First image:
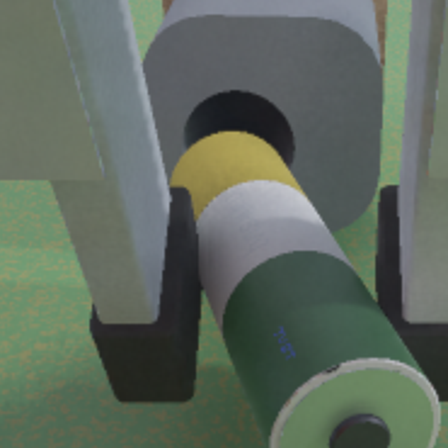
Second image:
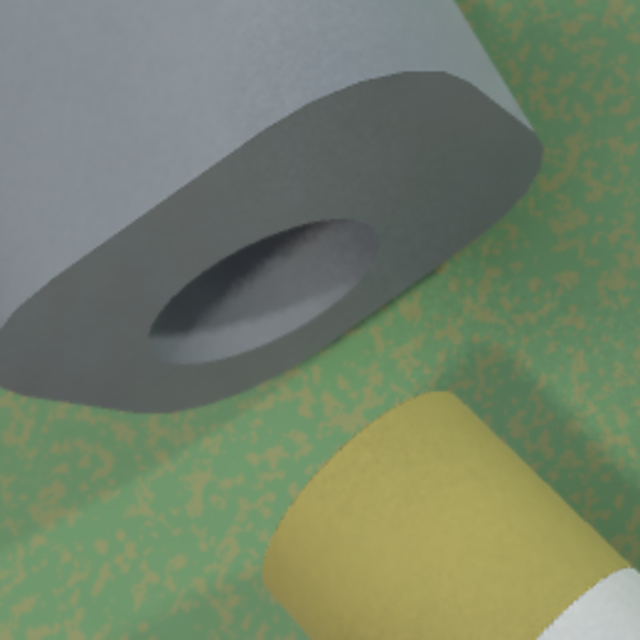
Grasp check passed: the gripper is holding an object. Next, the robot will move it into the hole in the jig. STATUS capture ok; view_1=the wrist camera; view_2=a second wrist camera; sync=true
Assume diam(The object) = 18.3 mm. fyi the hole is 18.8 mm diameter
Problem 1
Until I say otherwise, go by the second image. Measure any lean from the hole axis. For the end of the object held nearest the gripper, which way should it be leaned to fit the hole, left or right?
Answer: left
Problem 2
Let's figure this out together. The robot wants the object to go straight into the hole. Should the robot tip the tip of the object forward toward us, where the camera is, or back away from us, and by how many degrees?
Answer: Forward toward us, 6 degrees.
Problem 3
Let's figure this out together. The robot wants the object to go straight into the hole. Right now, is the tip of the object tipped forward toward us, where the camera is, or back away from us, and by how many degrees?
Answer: Back away from us, 6 degrees.
